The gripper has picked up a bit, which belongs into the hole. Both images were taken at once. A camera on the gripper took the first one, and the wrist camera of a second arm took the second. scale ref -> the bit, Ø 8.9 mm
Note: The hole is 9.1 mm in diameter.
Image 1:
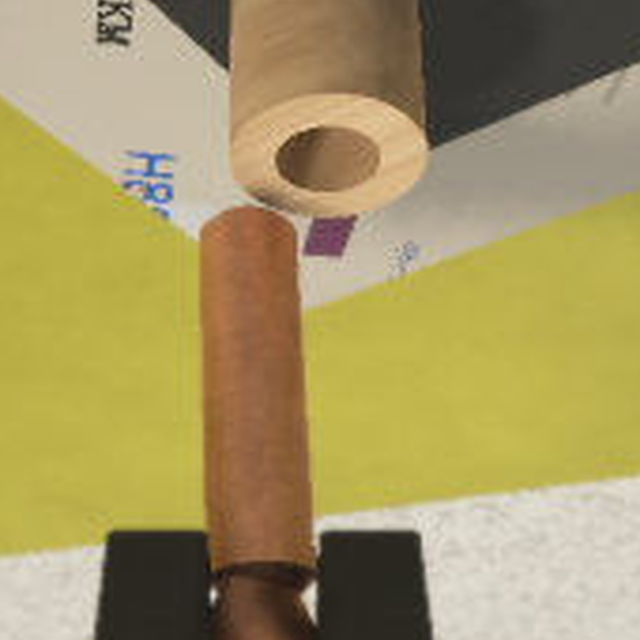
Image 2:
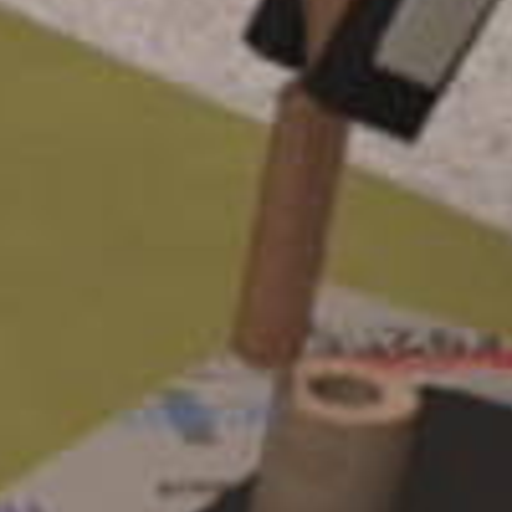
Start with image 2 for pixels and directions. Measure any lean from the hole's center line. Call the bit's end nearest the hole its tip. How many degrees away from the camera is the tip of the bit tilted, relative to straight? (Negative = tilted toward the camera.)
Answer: 2°

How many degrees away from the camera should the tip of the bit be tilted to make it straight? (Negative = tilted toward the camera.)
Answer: -2°

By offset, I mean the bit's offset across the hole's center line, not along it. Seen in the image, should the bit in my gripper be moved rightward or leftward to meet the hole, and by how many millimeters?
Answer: Rightward, 10 mm

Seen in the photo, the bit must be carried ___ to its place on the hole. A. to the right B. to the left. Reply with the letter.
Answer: A

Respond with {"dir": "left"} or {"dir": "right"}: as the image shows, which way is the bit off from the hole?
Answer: {"dir": "left"}

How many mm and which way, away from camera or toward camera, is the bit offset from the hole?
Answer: 2 mm away from the camera.

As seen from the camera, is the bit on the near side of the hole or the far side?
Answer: far
